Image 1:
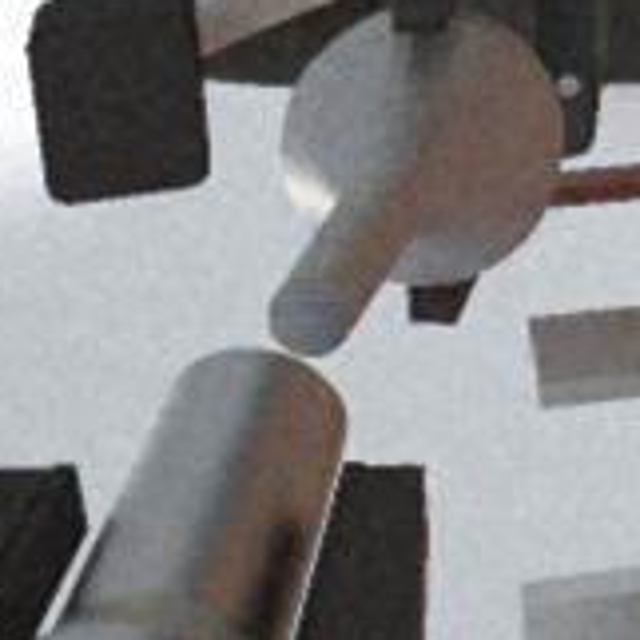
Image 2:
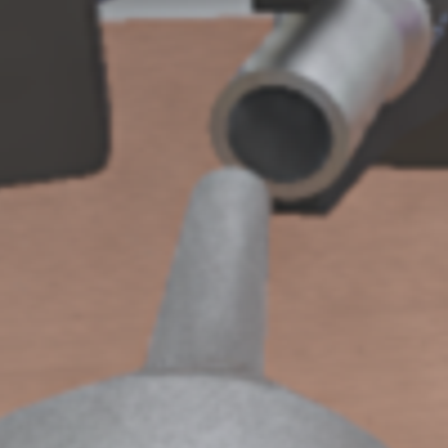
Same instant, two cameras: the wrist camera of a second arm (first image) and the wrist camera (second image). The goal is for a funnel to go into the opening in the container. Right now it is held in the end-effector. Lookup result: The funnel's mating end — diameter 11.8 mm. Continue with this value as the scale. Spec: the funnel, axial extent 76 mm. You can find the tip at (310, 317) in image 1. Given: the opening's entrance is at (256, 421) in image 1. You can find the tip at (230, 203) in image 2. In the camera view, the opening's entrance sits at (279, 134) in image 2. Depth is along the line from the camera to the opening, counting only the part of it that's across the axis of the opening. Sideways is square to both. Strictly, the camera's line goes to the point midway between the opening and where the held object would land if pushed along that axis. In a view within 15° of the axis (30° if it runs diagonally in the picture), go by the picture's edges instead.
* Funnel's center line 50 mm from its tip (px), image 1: (400, 182)
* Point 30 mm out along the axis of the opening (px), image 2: (193, 254)
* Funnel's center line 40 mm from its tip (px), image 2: (198, 411)
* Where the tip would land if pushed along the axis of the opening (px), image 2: (267, 150)
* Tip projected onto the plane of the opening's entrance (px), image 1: (277, 408)
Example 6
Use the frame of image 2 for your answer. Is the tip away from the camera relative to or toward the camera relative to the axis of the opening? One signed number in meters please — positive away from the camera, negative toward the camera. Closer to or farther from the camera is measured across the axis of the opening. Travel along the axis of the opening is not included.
0.0028
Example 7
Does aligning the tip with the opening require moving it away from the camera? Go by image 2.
No
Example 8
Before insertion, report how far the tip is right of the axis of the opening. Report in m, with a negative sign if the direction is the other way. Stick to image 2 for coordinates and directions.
0.0000
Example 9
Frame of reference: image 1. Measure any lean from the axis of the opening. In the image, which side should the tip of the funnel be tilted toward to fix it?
Right
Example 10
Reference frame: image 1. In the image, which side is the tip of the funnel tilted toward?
Left
